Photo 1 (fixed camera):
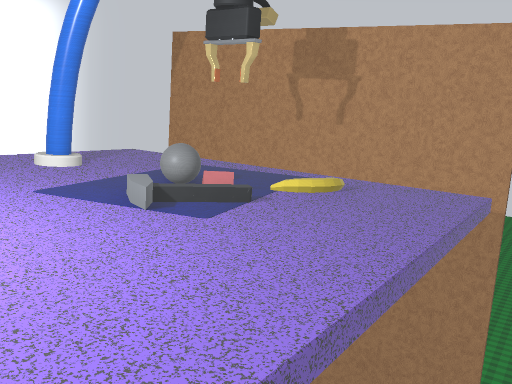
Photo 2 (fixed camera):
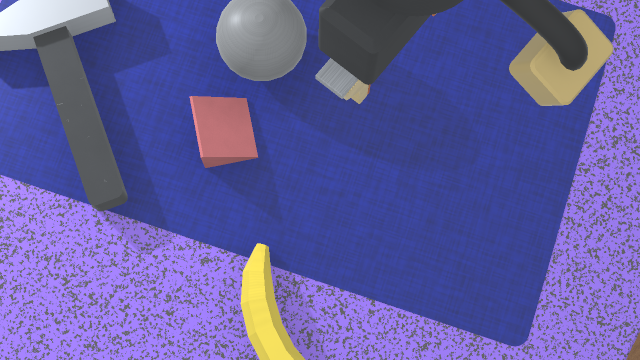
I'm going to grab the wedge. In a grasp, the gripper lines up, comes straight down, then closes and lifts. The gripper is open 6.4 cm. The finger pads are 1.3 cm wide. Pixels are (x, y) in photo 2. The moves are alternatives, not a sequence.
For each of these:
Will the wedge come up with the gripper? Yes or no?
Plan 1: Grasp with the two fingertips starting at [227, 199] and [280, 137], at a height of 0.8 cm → No
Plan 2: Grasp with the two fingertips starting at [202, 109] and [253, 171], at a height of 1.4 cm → No
